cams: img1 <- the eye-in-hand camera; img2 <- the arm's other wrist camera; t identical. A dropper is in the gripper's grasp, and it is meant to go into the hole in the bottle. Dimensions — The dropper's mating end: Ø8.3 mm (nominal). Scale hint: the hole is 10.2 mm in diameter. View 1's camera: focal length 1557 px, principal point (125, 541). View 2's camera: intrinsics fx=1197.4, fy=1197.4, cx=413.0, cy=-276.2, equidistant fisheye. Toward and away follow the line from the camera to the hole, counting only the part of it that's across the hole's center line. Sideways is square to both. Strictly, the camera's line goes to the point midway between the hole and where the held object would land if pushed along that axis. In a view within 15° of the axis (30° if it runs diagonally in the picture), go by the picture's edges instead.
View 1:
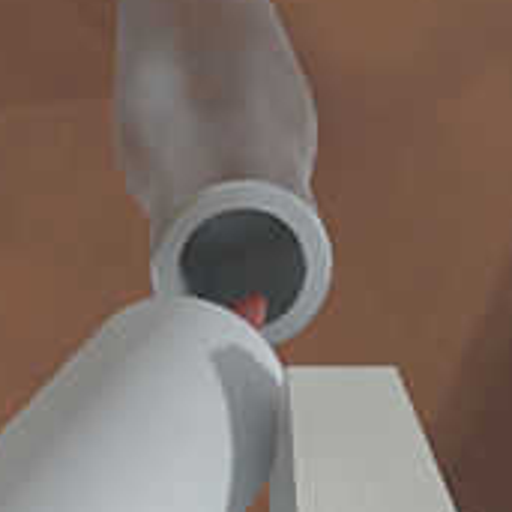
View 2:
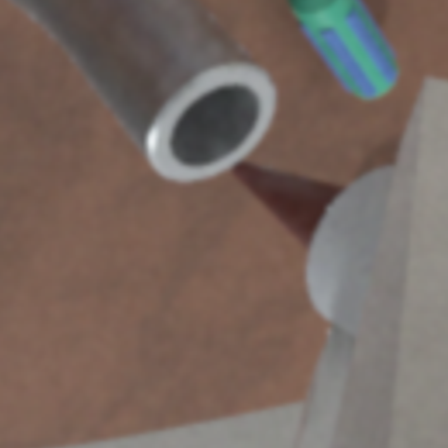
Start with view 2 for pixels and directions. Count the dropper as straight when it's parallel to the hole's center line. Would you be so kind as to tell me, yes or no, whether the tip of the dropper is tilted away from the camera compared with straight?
Yes
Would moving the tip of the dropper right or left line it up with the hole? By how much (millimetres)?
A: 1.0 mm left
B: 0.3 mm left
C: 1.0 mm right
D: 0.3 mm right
C
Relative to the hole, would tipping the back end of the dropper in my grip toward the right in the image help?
No
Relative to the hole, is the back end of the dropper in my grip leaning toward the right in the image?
Yes
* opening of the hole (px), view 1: (241, 270)
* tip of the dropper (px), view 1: (255, 303)
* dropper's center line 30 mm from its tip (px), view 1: (131, 470)
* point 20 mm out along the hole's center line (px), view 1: (261, 369)
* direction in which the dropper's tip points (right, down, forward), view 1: [0.32, -0.46, 0.83]
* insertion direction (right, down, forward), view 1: [0.00, -0.49, 0.87]
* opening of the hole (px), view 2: (215, 126)
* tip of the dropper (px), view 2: (238, 168)
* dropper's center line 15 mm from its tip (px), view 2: (343, 228)
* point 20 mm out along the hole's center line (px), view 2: (340, 263)
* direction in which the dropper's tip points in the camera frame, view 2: [-0.69, -0.07, 0.72]
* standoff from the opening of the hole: 5.5 mm
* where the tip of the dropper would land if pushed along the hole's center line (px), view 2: (208, 133)
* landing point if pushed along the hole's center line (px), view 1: (250, 279)
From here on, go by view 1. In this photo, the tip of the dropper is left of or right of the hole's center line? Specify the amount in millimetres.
right, 0.5 mm
